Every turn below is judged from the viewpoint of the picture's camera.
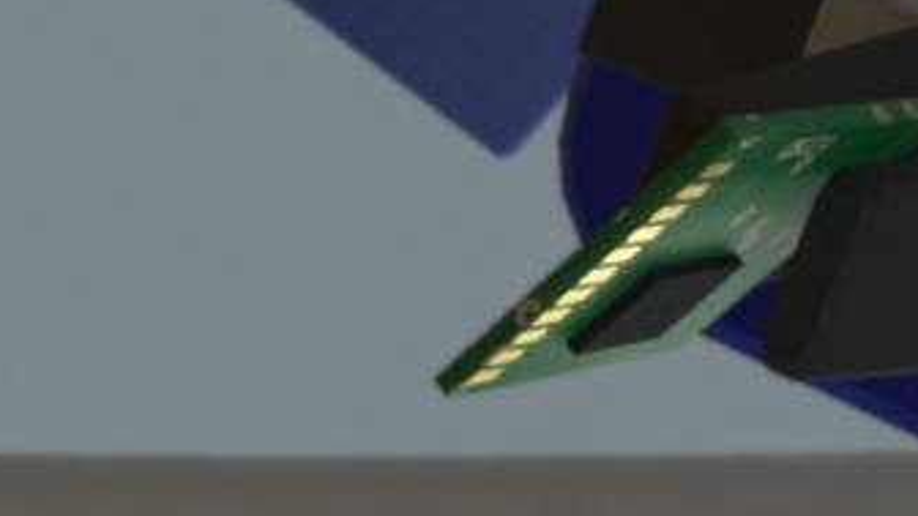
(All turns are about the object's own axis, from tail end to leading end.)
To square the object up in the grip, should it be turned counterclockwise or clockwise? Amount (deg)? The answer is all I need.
counterclockwise, 28°
